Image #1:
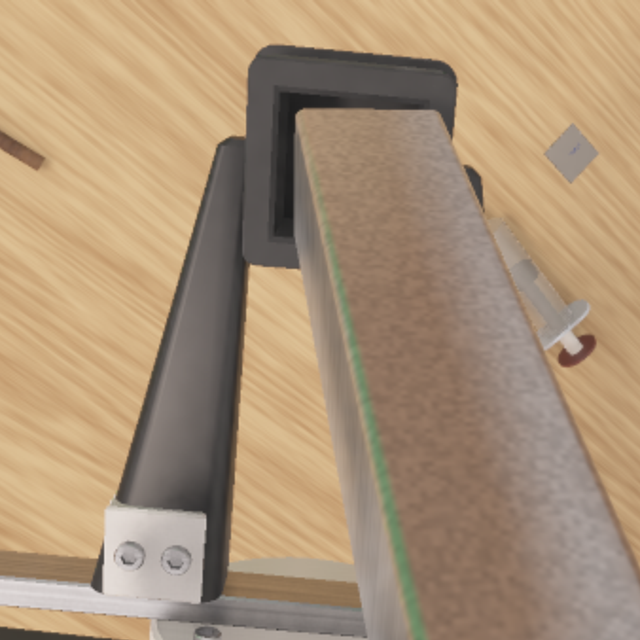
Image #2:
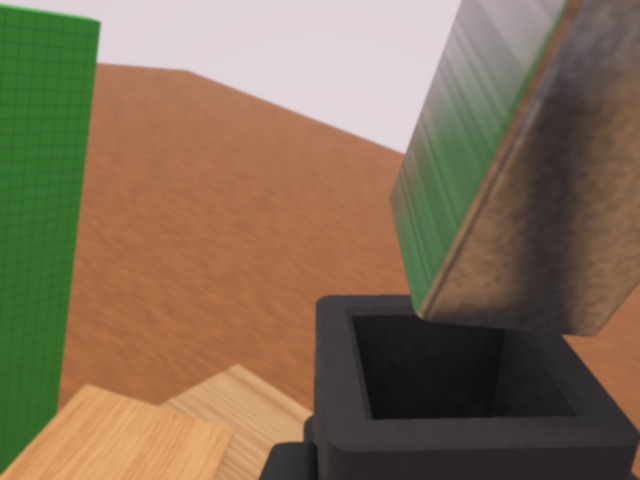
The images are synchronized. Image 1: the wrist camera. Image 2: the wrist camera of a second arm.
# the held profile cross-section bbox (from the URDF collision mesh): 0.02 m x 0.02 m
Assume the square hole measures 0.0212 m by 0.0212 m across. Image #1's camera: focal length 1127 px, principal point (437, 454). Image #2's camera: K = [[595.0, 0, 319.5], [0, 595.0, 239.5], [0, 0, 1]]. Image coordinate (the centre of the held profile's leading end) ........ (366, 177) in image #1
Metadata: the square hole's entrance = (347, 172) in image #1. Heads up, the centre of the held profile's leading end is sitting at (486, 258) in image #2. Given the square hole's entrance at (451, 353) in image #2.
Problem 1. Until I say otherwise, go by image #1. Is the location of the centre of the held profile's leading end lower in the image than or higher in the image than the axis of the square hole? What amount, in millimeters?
0.5 mm higher

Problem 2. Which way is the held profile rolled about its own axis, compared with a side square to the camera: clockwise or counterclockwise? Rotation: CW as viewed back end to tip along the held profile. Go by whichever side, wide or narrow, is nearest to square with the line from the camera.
Clockwise

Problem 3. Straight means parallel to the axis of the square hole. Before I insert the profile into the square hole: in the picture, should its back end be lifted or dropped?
Lifted

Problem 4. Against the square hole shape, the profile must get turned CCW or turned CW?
CW

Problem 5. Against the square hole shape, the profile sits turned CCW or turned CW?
CCW

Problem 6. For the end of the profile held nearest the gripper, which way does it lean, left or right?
right

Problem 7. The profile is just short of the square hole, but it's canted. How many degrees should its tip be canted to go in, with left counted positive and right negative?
-8°

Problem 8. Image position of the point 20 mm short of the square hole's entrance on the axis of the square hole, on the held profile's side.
(343, 189)

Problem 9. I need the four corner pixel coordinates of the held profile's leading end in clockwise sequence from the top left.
(295, 108), (442, 109), (430, 239), (293, 241)

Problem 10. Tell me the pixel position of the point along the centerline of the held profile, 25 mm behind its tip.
(394, 271)

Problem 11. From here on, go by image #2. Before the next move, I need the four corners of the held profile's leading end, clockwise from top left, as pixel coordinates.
(387, 191), (538, 212), (602, 338), (416, 320)

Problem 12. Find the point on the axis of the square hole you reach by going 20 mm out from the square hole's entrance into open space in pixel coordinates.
(470, 190)

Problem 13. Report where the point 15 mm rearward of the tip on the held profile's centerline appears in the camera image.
(547, 146)

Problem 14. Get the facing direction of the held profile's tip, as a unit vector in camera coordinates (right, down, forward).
[-0.21, 0.73, 0.65]

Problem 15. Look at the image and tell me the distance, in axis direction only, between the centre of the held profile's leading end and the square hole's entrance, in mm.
11.8

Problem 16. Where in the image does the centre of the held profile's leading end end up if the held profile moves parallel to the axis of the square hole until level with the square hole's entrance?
(473, 349)

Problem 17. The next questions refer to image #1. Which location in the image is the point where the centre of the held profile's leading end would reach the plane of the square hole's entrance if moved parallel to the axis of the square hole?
(367, 168)

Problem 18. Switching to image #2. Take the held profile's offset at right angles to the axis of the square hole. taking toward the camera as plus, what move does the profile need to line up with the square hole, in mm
+1.7 mm

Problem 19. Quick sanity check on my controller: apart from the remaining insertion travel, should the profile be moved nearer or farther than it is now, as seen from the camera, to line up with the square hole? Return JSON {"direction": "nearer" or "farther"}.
{"direction": "nearer"}
